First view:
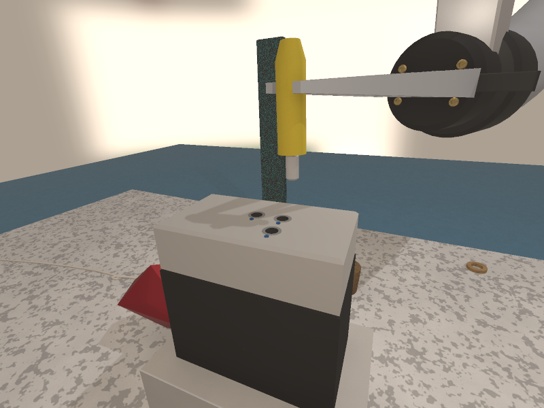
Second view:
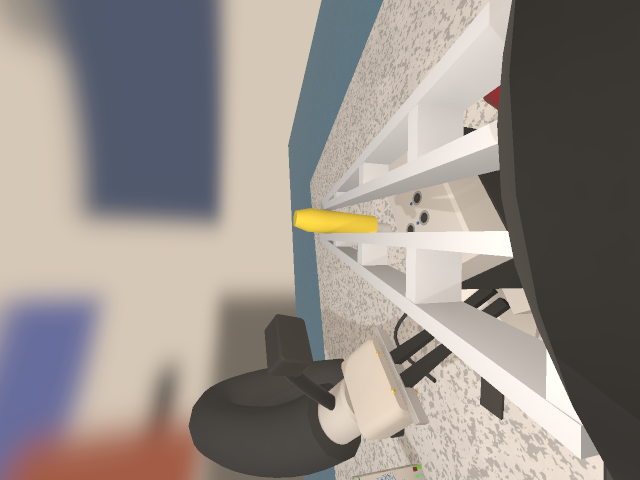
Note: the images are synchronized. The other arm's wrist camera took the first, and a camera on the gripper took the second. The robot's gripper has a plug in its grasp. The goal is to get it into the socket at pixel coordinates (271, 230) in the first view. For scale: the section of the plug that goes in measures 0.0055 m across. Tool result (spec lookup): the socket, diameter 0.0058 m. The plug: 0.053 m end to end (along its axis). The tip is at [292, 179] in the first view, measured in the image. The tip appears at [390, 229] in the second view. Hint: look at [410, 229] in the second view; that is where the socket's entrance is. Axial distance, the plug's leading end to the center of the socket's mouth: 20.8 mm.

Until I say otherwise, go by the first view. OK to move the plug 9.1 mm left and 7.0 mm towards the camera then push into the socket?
No. Tilt the plug's back end 3.3 degrees towards the camera, pivoting on its tip. Then make that move, and guide it straight in.
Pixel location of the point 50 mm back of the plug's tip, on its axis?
[290, 49]
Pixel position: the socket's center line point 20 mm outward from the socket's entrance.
[270, 186]
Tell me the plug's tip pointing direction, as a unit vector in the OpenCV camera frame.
[0.05, 0.95, 0.29]
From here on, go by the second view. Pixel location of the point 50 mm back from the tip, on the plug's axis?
[300, 218]
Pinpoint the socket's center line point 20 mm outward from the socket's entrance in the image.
[380, 228]
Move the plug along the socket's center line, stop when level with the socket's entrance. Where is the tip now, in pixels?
[423, 230]
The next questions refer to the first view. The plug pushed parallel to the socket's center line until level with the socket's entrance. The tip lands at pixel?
[292, 223]
